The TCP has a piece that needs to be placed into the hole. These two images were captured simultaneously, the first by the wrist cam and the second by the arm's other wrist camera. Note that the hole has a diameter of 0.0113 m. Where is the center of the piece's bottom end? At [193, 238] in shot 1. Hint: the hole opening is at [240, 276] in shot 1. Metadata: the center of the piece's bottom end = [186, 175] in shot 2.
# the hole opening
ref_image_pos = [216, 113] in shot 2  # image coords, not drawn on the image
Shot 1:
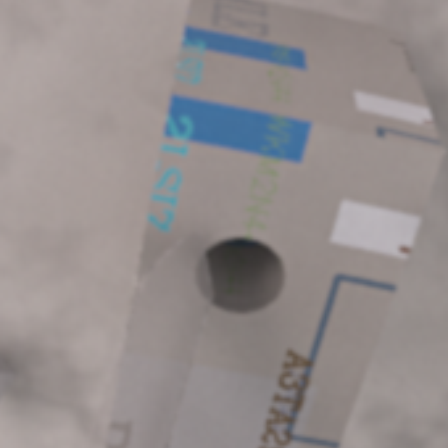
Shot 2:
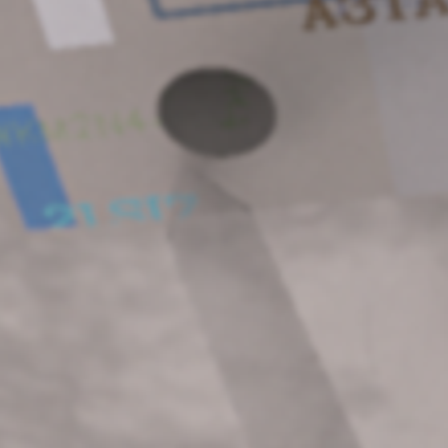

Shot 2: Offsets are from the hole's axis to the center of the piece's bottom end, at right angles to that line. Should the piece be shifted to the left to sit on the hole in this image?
No
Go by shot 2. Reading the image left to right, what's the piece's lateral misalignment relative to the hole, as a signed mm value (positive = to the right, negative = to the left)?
-2 mm
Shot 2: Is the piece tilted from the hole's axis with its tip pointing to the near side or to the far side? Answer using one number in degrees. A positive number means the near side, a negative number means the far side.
0
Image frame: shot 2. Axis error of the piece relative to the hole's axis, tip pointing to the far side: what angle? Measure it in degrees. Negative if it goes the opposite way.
0
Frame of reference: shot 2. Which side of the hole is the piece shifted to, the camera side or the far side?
The far side, 8 mm.
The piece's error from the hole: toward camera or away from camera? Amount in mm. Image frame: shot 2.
Away from camera, 8 mm.
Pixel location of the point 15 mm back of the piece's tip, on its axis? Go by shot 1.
[162, 335]
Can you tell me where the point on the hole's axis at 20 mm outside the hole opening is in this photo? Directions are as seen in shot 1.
[237, 371]
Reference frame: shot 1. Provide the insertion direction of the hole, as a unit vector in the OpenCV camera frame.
[0.04, -0.68, 0.74]
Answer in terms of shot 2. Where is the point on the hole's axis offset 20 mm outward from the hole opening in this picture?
[196, 270]
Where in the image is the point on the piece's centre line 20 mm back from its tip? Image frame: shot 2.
[253, 331]
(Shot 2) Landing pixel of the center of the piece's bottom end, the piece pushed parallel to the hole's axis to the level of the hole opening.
[186, 171]
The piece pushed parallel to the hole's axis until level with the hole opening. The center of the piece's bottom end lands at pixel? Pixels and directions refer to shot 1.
[194, 235]
